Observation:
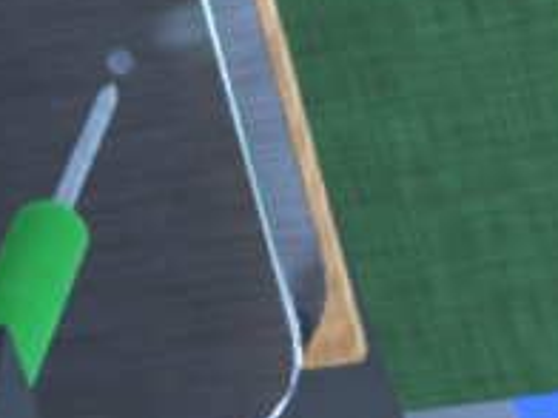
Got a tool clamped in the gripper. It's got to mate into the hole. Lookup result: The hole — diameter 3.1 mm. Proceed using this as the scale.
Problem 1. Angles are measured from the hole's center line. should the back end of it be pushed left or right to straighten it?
left

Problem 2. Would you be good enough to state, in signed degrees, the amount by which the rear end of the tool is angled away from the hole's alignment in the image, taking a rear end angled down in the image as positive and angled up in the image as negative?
+11°

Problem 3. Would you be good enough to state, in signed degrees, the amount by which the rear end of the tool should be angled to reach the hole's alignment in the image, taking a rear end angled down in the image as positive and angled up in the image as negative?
-11°
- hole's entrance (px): (120, 61)
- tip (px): (113, 85)
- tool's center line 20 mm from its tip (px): (77, 170)
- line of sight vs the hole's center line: 21 degrees
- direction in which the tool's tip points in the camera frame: [0.28, -0.38, 0.88]
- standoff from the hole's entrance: 12 mm
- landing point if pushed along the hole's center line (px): (137, 58)
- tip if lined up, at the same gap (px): (95, 88)
